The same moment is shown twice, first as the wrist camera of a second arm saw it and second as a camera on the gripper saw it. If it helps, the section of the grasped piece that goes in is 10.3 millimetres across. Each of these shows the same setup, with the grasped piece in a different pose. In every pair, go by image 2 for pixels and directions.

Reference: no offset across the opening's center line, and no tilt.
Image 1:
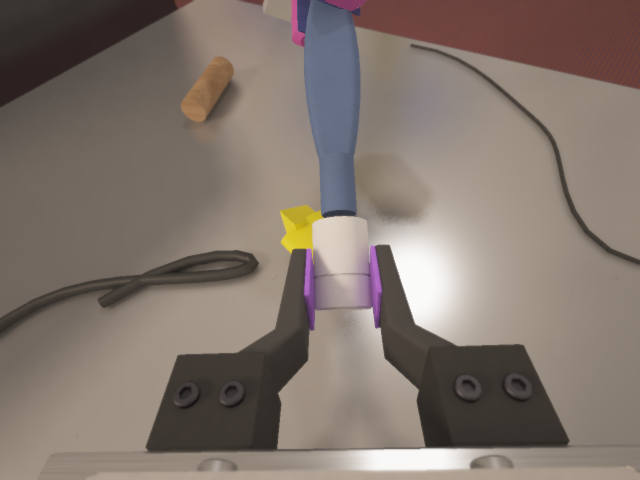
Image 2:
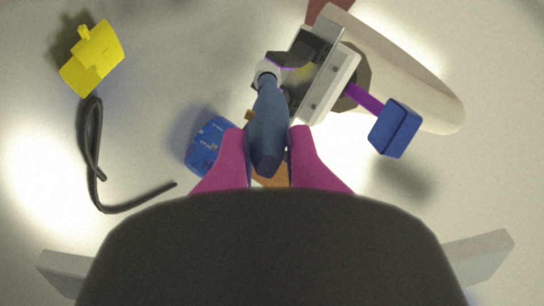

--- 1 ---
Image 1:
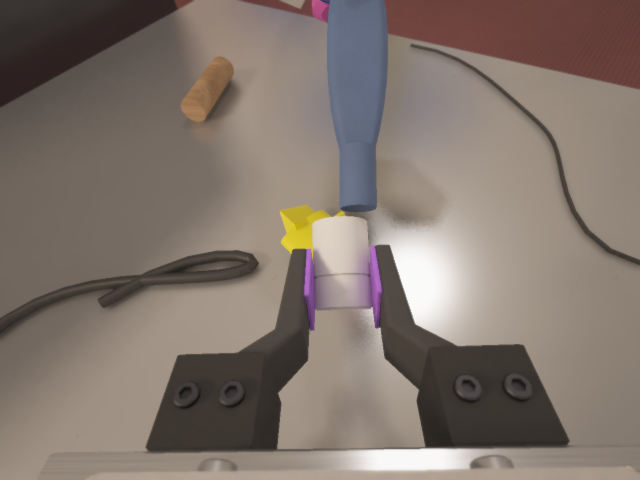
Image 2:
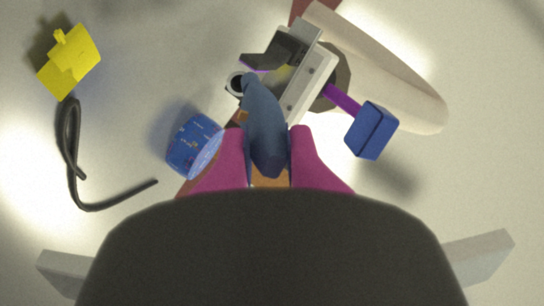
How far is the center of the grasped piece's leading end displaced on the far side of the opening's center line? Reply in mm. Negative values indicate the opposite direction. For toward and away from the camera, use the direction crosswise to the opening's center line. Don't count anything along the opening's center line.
-3.8

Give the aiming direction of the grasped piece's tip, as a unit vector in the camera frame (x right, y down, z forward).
[-0.16, -0.56, 0.81]

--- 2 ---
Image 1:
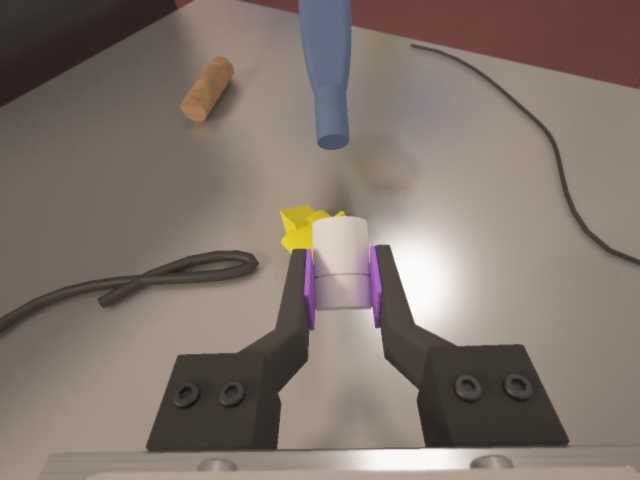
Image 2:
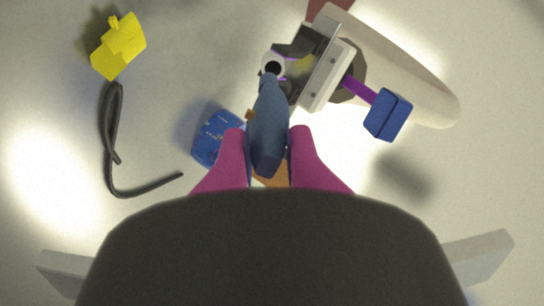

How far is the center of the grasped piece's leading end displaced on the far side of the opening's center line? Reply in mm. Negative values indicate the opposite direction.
-0.8

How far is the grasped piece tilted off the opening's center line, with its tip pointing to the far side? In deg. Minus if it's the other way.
-1

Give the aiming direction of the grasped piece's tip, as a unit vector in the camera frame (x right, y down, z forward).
[-0.01, -0.56, 0.83]

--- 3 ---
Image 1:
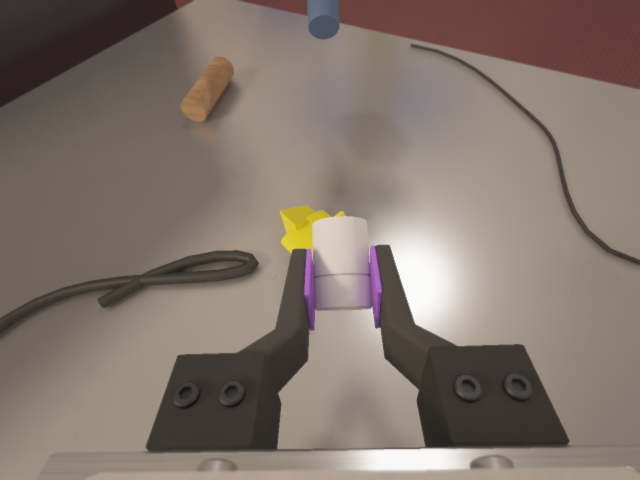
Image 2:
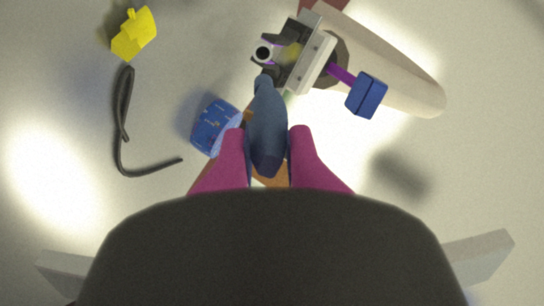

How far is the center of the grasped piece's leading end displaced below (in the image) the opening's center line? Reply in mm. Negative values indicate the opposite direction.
+2.3

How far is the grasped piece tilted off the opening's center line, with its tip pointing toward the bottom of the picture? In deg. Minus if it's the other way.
0

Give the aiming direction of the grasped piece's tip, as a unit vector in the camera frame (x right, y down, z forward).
[-0.05, -0.55, 0.84]

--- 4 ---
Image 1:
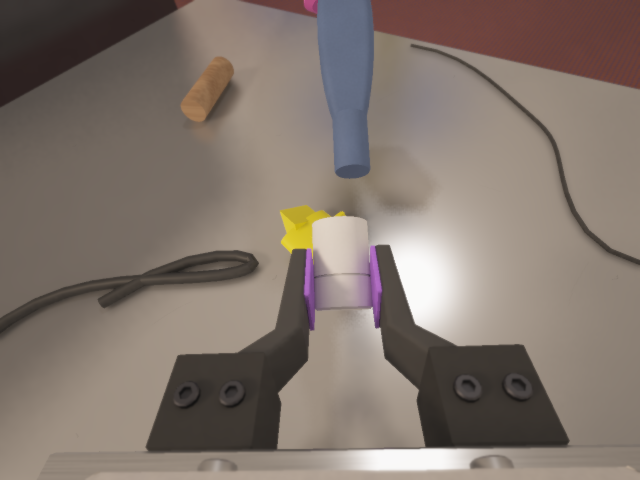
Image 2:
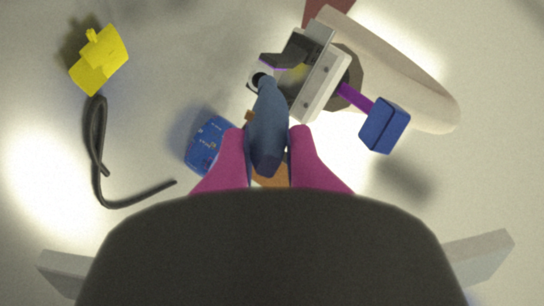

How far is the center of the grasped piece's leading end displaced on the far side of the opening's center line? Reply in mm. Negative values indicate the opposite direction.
-3.1

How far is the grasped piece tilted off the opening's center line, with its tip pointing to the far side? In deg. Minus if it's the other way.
0

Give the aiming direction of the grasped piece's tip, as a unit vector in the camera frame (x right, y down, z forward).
[-0.02, -0.54, 0.84]
